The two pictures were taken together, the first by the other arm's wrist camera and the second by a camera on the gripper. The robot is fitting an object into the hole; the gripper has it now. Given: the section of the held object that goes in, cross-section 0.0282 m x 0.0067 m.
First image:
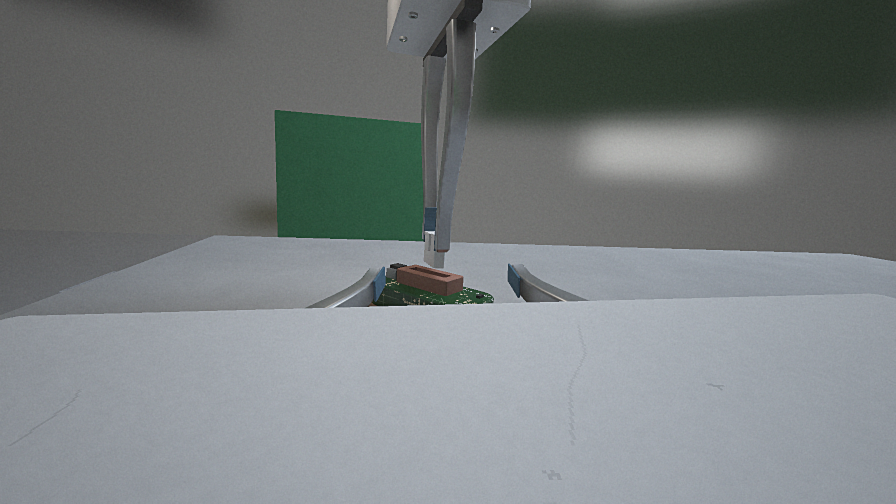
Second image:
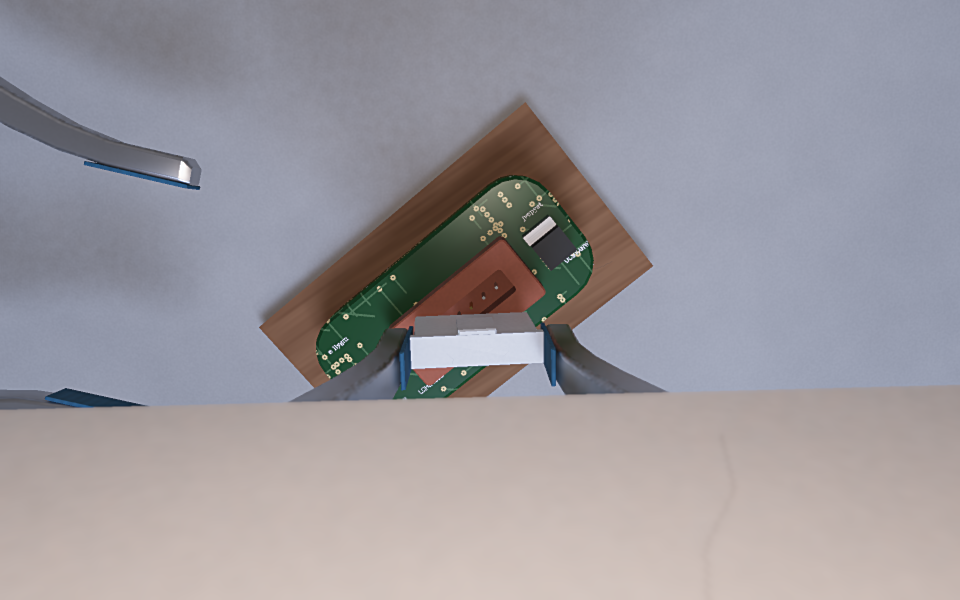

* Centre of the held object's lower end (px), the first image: (433, 264)
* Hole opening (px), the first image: (429, 272)
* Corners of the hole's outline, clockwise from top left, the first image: (408, 268), (416, 266), (451, 275), (444, 277)
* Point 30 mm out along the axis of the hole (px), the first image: (432, 223)
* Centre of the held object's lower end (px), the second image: (471, 327)
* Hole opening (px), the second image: (464, 314)
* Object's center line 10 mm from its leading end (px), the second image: (474, 338)
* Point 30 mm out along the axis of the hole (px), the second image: (462, 345)
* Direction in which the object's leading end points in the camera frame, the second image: [-0.08, -0.23, 0.97]
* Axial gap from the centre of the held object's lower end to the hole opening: 4 mm
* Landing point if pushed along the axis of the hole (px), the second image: (471, 323)
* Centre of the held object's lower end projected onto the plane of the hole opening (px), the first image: (432, 271)
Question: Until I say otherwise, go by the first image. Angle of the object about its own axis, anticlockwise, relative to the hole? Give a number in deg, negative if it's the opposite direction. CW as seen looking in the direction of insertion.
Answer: -38
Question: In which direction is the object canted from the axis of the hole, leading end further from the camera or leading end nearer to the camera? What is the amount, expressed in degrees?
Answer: 5° nearer
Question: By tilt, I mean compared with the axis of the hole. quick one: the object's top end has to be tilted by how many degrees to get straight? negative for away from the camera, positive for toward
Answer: +5°
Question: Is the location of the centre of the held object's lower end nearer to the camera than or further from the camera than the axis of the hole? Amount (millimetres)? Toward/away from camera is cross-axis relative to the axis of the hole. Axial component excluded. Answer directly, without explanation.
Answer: 2 mm further
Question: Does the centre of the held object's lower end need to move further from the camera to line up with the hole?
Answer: No
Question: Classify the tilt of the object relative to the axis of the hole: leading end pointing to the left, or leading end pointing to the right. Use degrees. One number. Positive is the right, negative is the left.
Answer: -1
